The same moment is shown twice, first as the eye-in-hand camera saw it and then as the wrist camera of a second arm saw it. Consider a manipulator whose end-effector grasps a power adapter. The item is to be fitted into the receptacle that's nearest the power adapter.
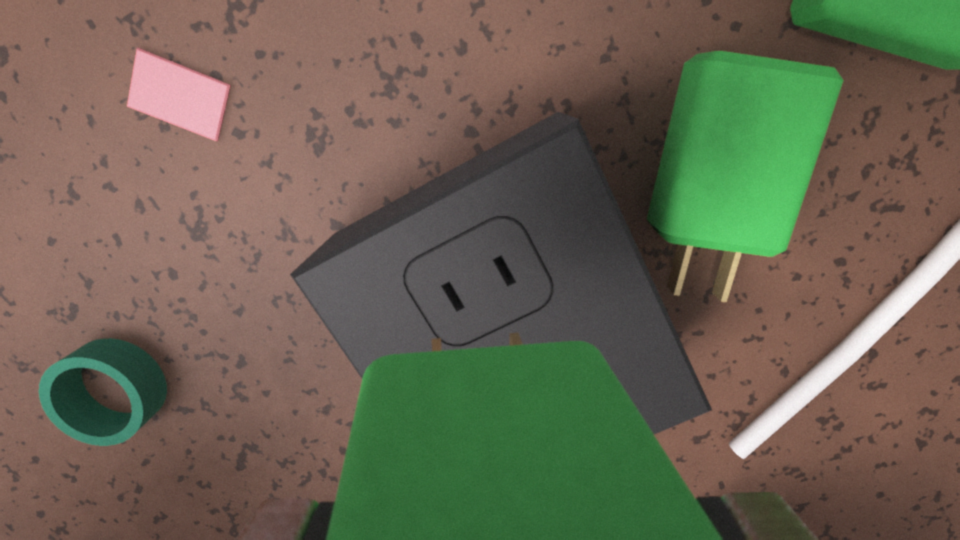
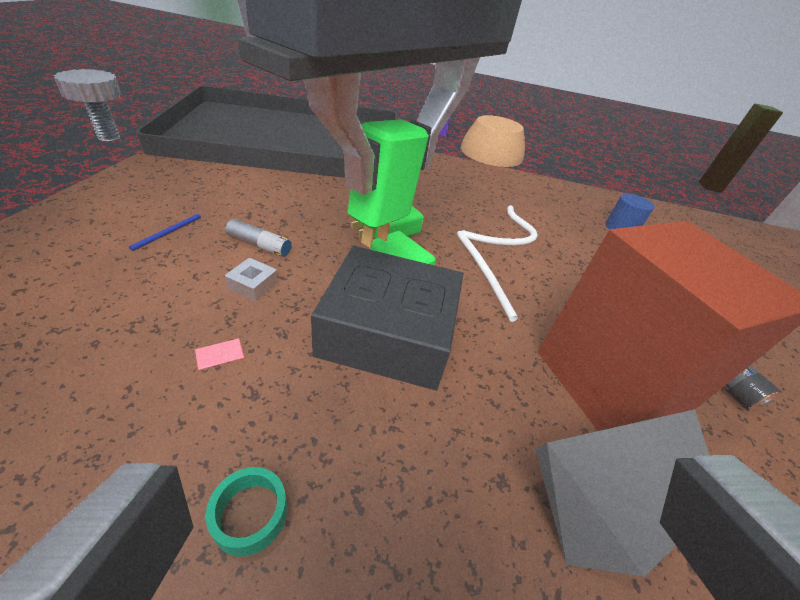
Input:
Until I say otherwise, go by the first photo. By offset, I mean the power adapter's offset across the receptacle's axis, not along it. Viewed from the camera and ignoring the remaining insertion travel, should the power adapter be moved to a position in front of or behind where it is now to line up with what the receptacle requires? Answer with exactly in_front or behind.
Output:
in_front
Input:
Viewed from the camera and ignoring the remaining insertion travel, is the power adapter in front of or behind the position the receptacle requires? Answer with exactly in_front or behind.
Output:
behind
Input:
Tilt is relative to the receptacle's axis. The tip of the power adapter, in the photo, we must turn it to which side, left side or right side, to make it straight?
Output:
right
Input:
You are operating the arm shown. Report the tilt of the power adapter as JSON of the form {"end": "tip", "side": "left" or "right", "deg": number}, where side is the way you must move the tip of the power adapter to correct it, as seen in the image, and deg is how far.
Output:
{"end": "tip", "side": "right", "deg": 6.6}
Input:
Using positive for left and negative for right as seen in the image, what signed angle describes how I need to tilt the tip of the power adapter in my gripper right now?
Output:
-6.6°
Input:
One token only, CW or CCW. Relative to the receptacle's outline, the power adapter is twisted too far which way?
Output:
CW
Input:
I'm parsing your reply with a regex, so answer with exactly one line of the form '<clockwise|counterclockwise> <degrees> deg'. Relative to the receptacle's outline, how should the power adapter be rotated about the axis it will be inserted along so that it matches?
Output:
counterclockwise 26.4 deg
